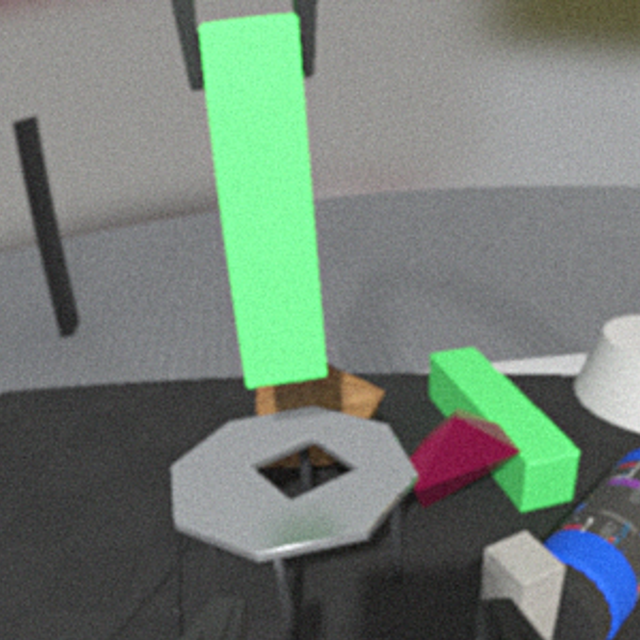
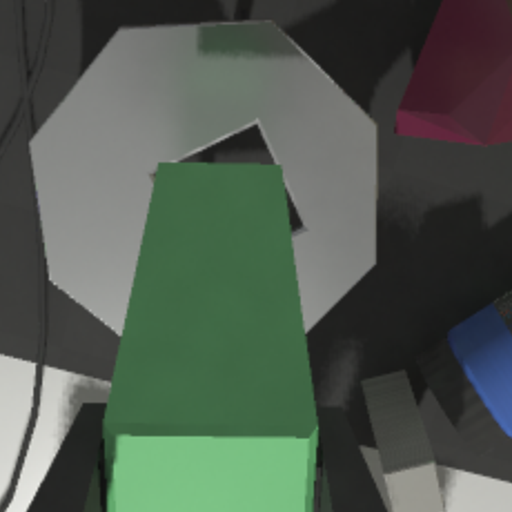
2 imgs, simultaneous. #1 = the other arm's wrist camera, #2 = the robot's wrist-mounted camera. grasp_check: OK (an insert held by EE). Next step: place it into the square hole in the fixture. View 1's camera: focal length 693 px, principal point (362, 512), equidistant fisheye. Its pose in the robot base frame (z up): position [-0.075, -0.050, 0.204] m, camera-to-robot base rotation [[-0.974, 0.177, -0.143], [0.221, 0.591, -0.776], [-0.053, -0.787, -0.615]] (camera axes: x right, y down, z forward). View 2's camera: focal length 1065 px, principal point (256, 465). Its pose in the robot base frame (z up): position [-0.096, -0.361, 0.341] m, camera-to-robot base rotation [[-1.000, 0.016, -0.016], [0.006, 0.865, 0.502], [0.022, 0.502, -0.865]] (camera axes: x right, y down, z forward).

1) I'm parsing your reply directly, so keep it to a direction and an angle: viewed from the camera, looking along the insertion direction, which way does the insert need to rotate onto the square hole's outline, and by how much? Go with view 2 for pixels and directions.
counterclockwise 27°
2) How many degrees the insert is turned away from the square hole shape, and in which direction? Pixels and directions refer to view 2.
27° clockwise
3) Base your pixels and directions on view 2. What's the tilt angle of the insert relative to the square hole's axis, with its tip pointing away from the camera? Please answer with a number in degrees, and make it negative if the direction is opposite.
-1
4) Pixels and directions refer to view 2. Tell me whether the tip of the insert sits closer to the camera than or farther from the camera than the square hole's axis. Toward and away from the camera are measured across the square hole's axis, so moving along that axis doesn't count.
Closer
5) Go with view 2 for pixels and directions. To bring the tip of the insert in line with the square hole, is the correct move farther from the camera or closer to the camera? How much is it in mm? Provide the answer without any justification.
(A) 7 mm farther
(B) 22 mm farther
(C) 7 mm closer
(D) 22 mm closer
A
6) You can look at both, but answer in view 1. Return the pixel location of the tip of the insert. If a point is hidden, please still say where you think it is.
(283, 366)
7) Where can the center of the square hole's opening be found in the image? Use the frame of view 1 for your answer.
(303, 465)
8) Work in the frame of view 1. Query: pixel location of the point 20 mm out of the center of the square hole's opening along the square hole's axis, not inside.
(297, 421)
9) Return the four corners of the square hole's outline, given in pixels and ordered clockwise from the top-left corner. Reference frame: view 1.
(249, 463), (313, 435), (358, 466), (291, 498)
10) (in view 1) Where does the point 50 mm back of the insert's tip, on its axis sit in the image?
(268, 238)
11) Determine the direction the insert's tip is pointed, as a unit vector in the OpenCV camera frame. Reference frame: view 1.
[0.05, 0.77, 0.63]
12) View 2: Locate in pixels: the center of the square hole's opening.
(229, 201)
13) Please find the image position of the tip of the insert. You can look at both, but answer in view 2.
(219, 221)
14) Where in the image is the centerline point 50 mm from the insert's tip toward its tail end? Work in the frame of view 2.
(217, 304)
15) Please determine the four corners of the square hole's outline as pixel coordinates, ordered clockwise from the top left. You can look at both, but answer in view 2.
(152, 174), (257, 123), (304, 228), (204, 274)
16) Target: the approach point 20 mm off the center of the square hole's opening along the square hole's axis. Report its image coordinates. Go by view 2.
(229, 224)
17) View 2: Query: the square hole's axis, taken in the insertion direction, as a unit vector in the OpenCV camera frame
[-0.02, -0.50, 0.86]
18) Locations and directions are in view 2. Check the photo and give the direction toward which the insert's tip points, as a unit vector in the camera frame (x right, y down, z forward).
[-0.02, -0.52, 0.85]
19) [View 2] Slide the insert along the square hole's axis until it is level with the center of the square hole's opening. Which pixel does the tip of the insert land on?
(220, 176)
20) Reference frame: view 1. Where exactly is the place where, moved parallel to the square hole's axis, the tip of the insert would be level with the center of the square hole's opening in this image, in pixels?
(294, 456)
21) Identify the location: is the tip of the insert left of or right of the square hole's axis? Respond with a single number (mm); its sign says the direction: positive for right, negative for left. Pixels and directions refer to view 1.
-3
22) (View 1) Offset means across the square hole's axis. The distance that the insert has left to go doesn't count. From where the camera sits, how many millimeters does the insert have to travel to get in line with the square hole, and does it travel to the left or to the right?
3 mm, to the right
